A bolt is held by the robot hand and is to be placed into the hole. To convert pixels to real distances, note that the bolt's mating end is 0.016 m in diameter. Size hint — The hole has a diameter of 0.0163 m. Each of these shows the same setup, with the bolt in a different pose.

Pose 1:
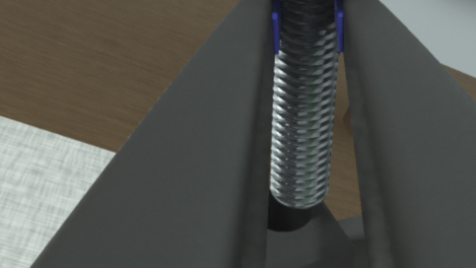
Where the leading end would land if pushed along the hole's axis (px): [298, 206]

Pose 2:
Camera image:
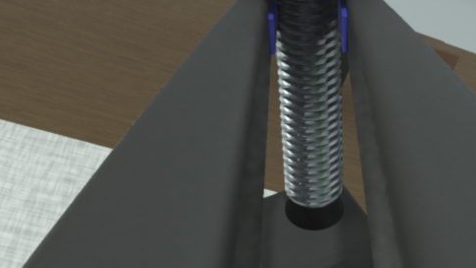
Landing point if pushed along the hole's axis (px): [314, 207]

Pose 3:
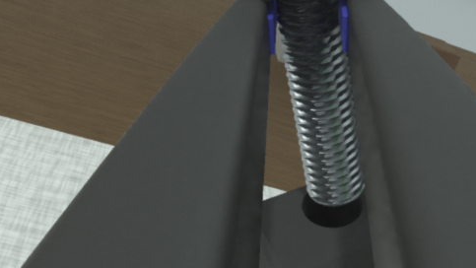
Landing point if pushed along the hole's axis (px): [336, 197]
